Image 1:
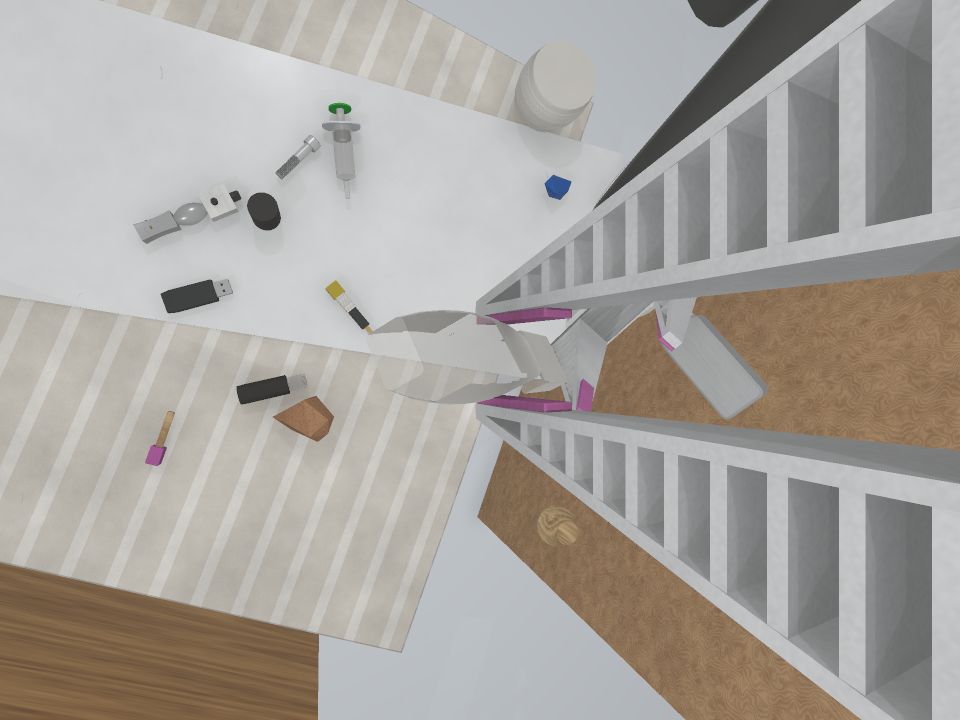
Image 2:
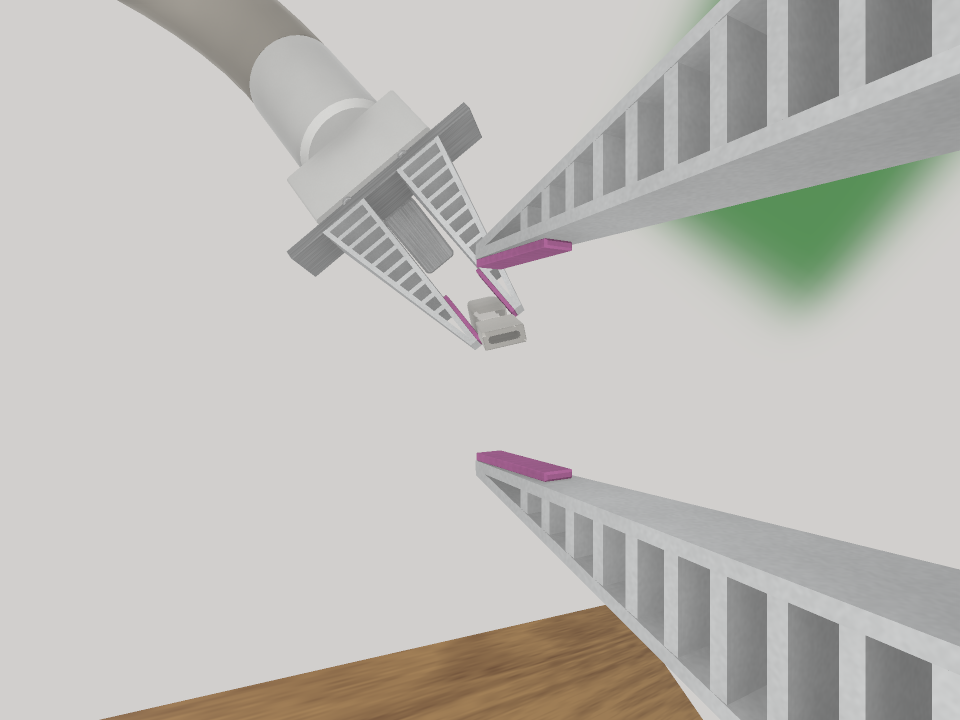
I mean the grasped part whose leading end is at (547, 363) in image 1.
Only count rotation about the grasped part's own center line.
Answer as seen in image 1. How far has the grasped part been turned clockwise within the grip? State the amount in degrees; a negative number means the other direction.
-27

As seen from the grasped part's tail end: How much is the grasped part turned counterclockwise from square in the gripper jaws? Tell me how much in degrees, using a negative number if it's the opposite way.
27

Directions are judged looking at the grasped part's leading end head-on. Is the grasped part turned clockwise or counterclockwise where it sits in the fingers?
clockwise

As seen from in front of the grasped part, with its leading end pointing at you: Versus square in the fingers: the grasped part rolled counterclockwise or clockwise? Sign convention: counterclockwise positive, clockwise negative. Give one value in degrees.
-27
